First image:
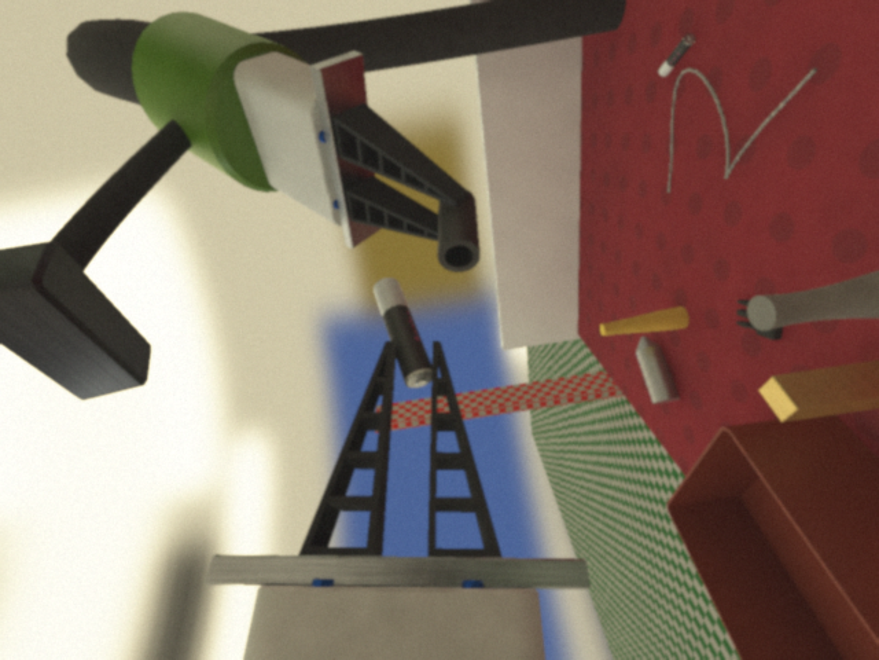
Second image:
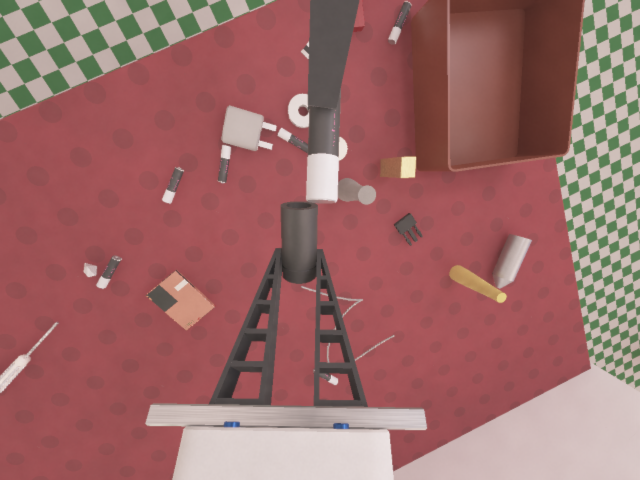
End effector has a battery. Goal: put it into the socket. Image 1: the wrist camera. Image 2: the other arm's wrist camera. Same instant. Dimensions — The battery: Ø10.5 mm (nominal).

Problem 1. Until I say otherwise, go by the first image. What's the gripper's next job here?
Tilt the battery's back end 20 degrees left, pivoting on its leading end. Shift the battery 28 mm right and 11 mm toward the camera. Then guide it straight in.
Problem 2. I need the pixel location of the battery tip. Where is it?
(386,286)
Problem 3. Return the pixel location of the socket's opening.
(458,256)
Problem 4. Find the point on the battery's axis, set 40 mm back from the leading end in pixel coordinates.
(417,370)
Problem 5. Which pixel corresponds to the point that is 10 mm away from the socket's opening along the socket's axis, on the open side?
(459,274)
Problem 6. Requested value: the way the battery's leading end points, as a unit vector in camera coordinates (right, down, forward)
[-0.34, -0.76, 0.55]
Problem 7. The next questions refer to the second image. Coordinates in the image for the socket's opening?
(299,205)
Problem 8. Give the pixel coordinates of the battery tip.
(321,201)
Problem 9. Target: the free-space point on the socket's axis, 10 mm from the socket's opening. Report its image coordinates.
(299,182)
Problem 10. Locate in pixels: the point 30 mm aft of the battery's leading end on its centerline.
(324,112)
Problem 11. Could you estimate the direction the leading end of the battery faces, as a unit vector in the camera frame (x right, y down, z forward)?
[-0.03, 1.00, 0.00]
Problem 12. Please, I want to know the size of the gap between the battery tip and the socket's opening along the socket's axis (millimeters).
8 mm
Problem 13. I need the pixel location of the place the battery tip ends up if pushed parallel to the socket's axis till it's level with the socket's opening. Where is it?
(321,224)
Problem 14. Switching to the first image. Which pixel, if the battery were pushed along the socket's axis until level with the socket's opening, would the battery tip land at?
(388,272)
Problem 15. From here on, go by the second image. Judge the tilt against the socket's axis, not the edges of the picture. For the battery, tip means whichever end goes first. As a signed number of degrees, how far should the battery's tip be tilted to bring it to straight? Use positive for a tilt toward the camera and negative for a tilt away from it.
-20°
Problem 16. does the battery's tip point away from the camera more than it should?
no
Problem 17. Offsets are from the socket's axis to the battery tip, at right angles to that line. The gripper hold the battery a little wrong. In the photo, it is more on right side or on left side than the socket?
Right side
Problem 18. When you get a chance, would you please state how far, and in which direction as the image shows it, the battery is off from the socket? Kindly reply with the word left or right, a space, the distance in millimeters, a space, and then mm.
right 9 mm
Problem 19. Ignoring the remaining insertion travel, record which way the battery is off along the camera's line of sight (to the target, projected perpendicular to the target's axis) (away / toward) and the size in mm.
Toward, 28 mm
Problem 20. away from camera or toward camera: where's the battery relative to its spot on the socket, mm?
toward camera, 28 mm
